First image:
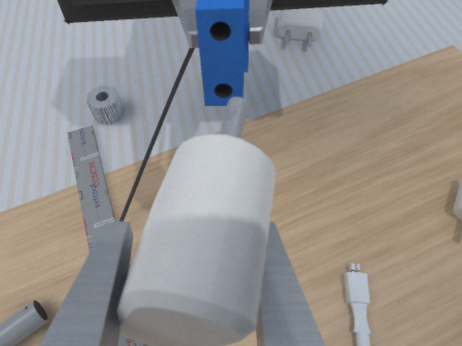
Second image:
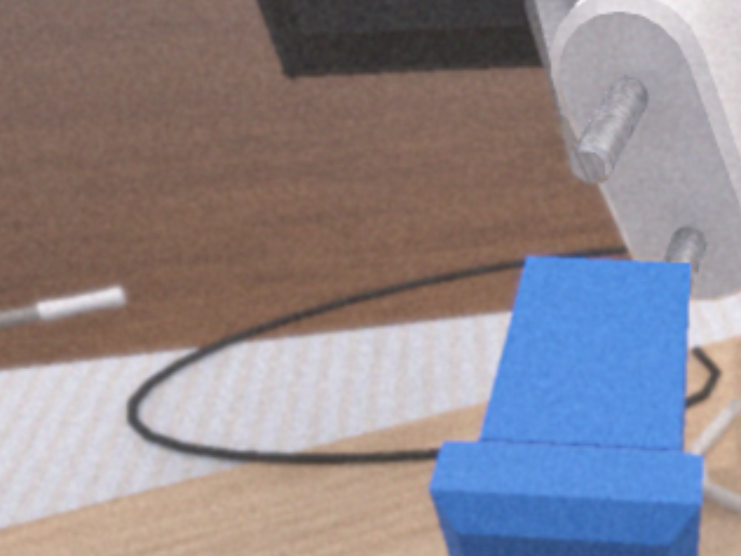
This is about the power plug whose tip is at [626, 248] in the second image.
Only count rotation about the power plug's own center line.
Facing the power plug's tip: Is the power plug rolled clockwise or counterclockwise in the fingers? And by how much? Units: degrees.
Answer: Counterclockwise, 19.3 degrees
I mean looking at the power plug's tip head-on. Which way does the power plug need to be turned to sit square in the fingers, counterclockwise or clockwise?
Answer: Clockwise
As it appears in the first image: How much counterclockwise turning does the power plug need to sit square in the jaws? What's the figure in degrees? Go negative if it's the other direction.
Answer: 19.3
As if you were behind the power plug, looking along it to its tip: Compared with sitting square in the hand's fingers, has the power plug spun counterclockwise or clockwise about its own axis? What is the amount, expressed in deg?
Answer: Clockwise, 19.3 degrees
